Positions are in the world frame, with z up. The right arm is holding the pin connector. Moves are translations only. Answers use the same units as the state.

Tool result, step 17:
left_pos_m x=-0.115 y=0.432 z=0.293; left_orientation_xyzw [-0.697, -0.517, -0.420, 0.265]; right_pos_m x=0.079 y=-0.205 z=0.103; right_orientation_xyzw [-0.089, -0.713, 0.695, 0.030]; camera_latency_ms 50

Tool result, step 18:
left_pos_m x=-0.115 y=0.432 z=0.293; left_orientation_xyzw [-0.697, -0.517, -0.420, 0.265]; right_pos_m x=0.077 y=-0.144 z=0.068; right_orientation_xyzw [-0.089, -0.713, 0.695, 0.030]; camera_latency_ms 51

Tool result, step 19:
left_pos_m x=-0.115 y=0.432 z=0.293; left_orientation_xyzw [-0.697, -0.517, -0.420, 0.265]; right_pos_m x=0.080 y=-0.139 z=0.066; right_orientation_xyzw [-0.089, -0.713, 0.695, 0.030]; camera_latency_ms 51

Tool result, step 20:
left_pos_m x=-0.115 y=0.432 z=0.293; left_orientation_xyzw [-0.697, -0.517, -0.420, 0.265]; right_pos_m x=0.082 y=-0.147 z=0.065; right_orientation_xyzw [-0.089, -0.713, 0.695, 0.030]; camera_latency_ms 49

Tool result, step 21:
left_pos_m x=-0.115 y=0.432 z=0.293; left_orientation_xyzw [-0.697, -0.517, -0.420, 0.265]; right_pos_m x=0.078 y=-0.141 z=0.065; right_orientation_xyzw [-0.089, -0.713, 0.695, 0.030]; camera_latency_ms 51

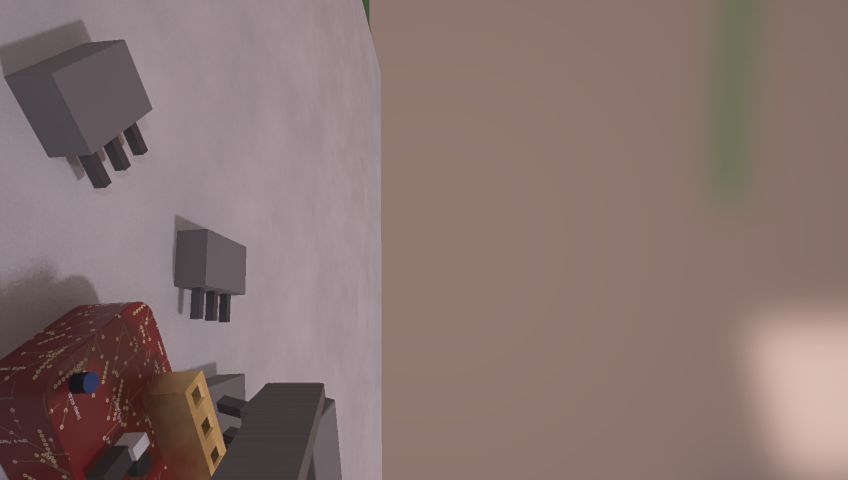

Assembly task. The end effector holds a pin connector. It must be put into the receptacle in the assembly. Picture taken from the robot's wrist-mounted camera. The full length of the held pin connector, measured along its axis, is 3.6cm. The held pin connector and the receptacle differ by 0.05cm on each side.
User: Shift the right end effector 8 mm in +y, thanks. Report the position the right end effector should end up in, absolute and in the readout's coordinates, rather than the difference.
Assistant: x=0.078 y=-0.133 z=0.065

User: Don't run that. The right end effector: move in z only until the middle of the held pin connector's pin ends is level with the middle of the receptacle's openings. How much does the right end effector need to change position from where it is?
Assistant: x=0.000 y=0.000 z=-0.008
